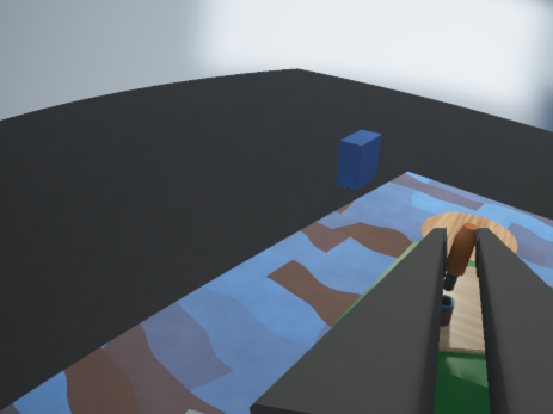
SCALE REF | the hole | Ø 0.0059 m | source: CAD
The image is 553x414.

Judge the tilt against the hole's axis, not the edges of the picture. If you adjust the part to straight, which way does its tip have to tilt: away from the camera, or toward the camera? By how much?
Away from the camera, 3.3 degrees

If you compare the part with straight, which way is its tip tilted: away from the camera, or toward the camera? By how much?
Toward the camera, 3.3 degrees

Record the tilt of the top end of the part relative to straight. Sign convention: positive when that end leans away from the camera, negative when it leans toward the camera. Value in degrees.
3.3°

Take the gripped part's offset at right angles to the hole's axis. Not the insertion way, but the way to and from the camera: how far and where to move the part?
5.8 mm closer to the camera

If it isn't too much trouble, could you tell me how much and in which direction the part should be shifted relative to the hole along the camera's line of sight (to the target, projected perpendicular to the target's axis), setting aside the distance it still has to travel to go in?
5.8 mm toward the camera

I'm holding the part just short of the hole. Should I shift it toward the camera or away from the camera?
I should shift it toward the camera.

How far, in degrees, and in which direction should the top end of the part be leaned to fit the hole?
6.4° to the left

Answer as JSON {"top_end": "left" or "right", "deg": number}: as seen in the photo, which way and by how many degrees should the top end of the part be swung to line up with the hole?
{"top_end": "left", "deg": 6.4}
